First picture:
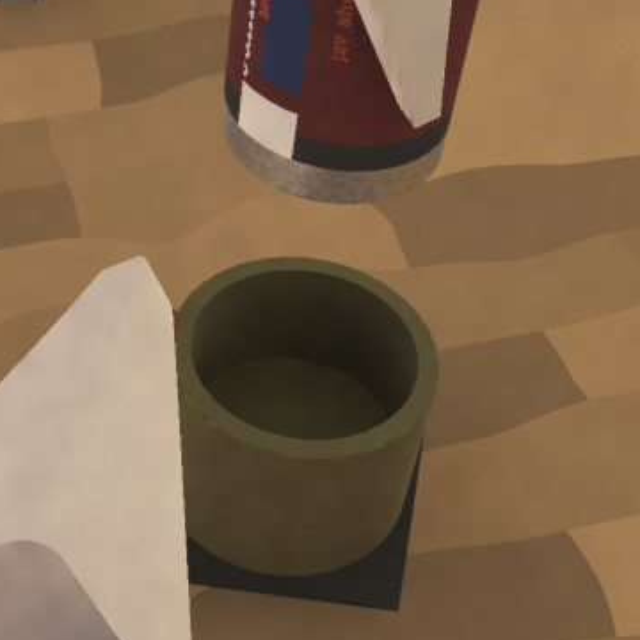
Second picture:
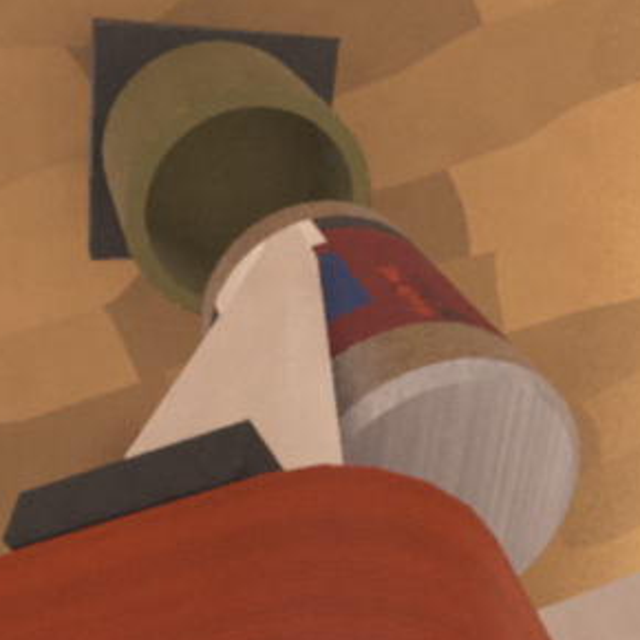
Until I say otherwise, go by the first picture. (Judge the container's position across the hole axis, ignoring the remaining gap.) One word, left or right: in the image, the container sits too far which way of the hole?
left
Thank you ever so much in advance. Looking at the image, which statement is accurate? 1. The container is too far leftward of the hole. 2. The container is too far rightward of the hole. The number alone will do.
1
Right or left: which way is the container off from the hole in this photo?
It's off to the left.
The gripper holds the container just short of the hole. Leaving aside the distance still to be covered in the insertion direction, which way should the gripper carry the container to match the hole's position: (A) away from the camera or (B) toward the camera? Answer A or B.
B
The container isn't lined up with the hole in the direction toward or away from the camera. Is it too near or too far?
Too far
